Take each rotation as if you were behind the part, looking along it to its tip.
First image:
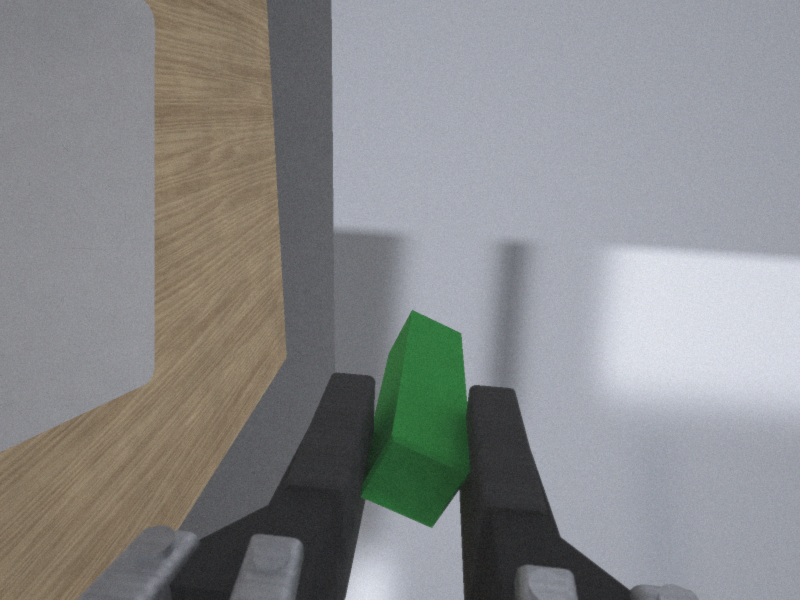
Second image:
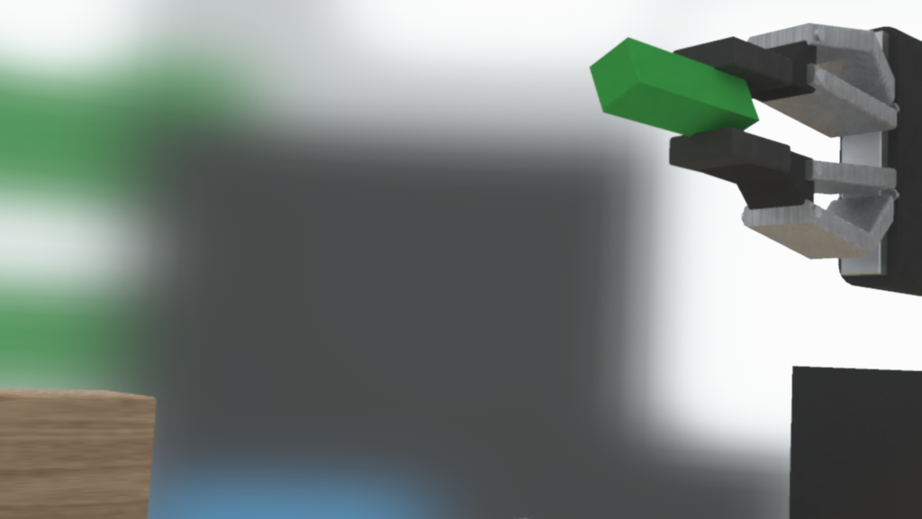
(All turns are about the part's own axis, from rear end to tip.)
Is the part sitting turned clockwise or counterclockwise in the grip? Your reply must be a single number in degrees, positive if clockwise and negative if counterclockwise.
23
